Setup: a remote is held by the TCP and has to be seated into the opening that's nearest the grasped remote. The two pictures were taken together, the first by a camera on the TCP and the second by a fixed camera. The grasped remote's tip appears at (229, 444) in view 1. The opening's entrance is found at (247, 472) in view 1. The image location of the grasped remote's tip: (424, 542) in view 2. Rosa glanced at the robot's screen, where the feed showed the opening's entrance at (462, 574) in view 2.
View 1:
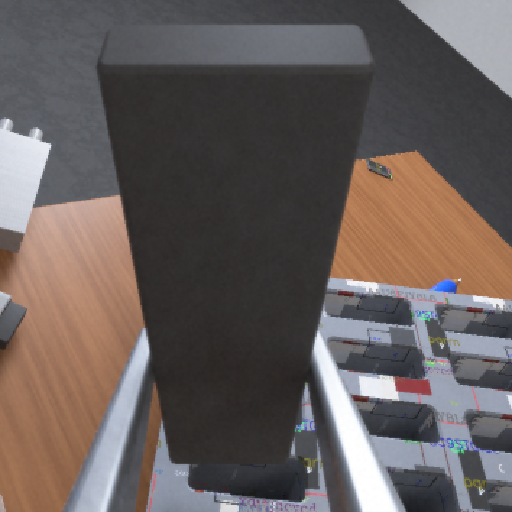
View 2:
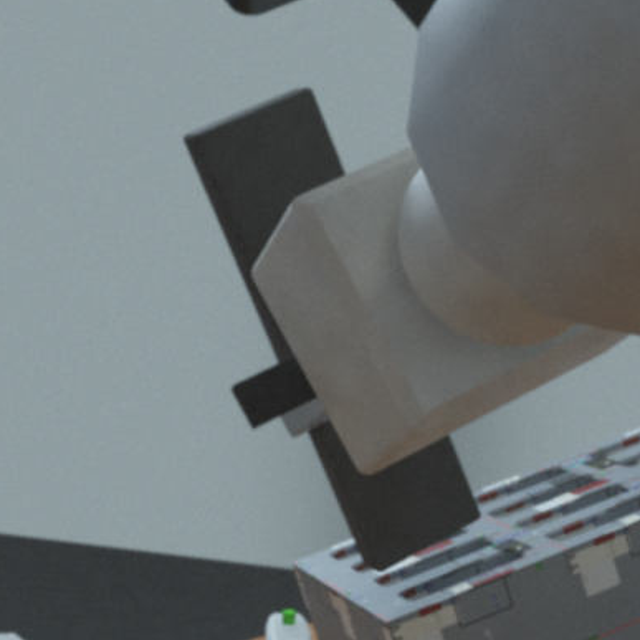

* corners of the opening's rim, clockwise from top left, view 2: (397, 593), (510, 548), (527, 555), (412, 601)
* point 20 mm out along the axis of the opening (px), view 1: (257, 442)

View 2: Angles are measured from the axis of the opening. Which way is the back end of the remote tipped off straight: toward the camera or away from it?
The back end is tipped toward the camera.

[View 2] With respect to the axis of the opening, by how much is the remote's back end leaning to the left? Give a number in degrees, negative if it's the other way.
4

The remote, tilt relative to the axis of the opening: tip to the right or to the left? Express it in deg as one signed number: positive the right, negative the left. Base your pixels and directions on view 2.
4
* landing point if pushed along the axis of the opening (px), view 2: (436, 582)
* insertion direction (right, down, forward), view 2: [0.27, 0.94, 0.23]
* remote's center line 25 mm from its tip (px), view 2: (392, 464)

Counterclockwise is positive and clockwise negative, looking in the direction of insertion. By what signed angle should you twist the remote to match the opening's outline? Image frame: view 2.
-5°

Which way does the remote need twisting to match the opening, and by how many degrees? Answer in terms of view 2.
Clockwise, 5°

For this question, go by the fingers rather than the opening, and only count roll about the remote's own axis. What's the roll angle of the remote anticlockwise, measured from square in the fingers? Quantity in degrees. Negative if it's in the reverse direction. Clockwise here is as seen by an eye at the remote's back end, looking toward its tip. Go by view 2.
0
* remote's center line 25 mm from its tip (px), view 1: (229, 406)
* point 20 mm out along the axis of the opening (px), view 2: (442, 509)
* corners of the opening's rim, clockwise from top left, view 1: (192, 444), (304, 458), (306, 502), (187, 487)
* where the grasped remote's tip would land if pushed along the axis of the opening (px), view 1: (224, 462)

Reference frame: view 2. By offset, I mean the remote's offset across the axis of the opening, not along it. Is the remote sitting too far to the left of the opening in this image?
Yes

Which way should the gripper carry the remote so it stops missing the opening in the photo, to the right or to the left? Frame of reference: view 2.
It should carry it to the right.
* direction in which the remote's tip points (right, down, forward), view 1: [0.00, 0.70, 0.71]
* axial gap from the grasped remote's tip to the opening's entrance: 12.4 mm
